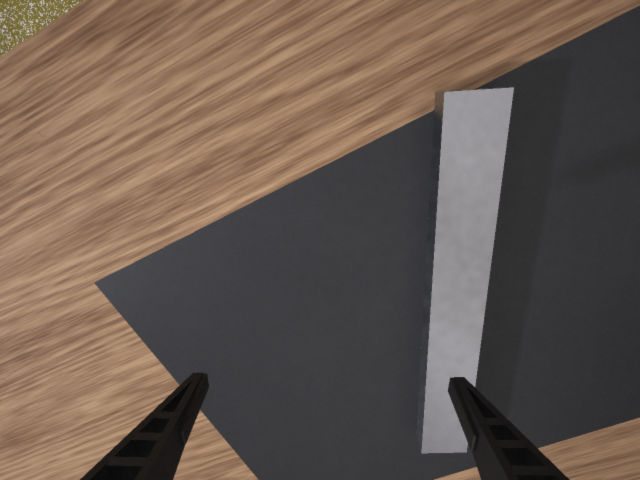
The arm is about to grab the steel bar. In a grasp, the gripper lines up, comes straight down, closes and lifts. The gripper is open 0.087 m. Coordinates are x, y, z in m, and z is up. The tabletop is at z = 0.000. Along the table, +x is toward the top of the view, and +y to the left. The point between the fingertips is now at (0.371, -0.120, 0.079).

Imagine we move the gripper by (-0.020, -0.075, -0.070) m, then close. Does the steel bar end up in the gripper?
Yes
